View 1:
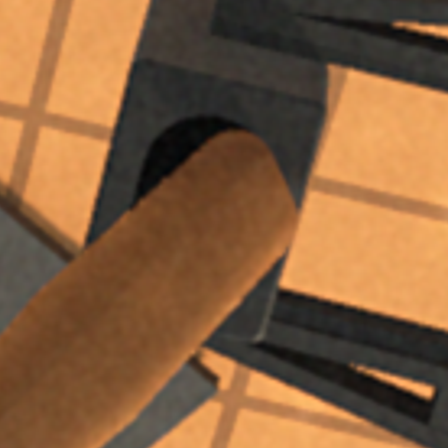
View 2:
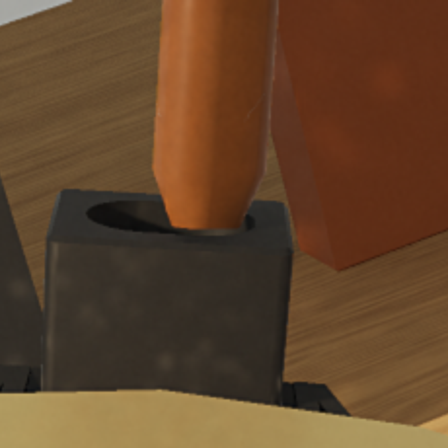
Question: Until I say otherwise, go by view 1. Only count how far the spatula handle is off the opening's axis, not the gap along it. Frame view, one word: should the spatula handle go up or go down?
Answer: down

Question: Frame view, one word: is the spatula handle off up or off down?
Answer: up

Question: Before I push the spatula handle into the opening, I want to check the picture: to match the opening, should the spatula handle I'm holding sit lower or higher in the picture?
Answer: lower

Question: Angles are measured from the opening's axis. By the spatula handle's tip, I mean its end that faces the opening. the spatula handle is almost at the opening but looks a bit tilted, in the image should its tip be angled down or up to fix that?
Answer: its tip should be angled up.

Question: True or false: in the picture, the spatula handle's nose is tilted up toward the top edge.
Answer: False

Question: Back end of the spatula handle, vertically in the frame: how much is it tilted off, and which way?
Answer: 2°, up

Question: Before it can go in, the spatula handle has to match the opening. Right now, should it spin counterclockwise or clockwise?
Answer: clockwise

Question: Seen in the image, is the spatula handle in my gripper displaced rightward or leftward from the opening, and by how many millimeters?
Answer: Rightward, 4.2 mm

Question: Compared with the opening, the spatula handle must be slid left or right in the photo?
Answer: Left

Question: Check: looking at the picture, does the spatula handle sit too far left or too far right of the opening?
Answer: Too far right

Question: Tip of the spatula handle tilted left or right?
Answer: Right

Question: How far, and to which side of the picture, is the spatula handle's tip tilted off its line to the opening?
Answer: 9° to the right

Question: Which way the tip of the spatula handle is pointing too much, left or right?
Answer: It points too much to the right.
